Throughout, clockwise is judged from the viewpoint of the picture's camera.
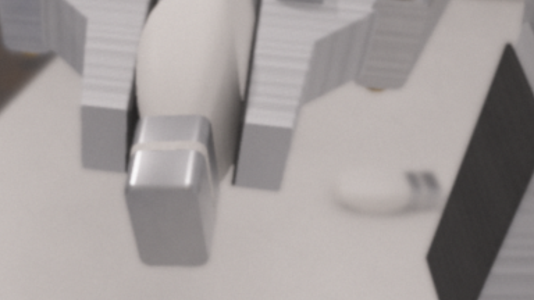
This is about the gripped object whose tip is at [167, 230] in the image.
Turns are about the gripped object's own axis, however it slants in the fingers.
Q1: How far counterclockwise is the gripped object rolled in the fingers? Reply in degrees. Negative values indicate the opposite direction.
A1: 11
